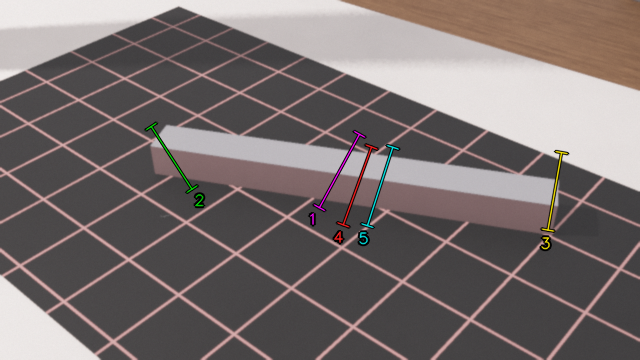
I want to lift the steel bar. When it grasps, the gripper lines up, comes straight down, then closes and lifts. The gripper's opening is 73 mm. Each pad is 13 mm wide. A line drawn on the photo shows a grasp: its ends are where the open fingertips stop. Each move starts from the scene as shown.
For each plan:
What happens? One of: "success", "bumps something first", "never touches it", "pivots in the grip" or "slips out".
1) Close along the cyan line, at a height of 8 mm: success
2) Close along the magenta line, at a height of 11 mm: success
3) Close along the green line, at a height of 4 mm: slips out
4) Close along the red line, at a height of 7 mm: success
